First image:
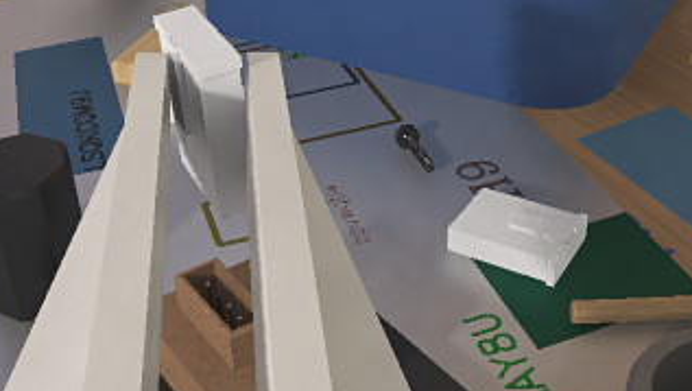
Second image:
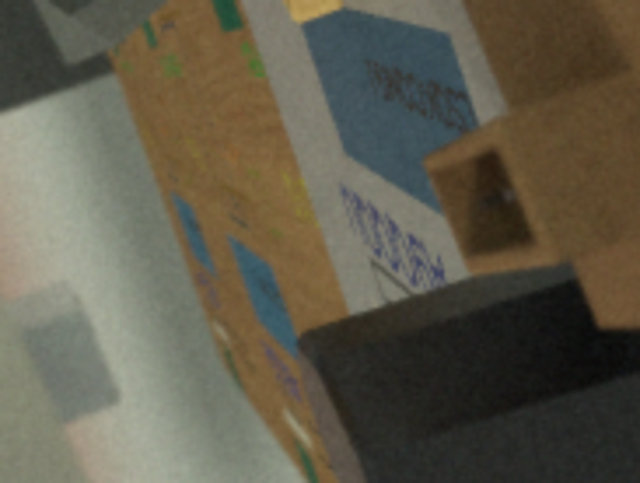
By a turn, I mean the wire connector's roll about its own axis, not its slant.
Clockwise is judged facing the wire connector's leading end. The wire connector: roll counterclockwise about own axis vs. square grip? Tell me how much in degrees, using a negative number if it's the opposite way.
-20
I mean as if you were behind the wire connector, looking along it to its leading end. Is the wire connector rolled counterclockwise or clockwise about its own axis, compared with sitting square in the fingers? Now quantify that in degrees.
20° counterclockwise
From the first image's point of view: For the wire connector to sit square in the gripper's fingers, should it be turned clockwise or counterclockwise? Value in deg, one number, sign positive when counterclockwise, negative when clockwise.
-20
